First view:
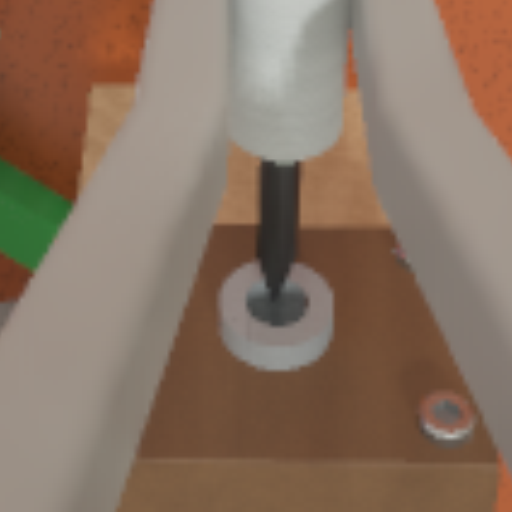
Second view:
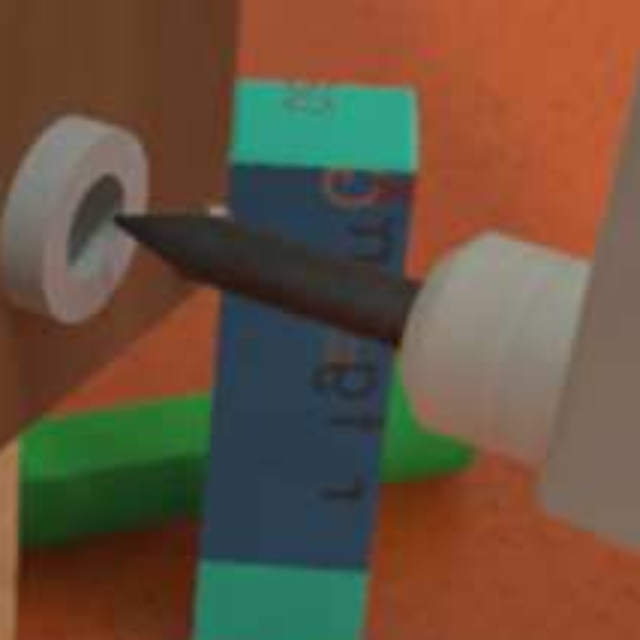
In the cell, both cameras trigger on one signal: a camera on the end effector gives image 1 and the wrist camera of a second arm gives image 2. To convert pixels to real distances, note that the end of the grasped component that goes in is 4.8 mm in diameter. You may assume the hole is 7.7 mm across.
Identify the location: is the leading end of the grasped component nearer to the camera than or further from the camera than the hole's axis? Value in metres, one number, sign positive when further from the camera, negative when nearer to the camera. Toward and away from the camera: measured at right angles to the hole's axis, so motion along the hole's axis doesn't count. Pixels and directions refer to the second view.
0.000
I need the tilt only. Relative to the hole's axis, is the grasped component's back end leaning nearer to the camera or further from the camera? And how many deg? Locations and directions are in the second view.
0°
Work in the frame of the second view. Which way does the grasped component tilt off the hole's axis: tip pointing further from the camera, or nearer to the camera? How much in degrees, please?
0°
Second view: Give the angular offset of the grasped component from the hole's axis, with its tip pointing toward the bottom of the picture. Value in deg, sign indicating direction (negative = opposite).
0
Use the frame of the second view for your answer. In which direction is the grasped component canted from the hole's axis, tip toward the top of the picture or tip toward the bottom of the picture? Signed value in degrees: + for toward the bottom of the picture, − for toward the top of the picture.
0
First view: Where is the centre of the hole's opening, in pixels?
(276, 301)
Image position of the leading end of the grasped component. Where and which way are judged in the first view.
(274, 299)
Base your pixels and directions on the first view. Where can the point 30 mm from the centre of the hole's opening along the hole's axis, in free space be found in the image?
(286, 102)
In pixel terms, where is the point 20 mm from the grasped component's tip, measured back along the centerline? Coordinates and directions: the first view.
(280, 169)
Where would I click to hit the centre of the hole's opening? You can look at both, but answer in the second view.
(96, 227)
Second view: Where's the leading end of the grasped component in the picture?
(114, 219)
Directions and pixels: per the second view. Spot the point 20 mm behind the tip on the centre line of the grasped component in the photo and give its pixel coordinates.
(367, 301)
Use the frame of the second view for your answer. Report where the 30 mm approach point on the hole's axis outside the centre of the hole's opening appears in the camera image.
(481, 354)
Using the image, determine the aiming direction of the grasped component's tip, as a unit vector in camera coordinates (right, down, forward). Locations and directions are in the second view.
[-0.82, -0.36, 0.44]
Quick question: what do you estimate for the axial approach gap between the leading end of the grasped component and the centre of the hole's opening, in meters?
0.001
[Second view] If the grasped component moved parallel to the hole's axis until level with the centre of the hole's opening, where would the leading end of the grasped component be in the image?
(99, 214)
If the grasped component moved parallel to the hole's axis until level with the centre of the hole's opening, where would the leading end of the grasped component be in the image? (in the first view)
(273, 307)
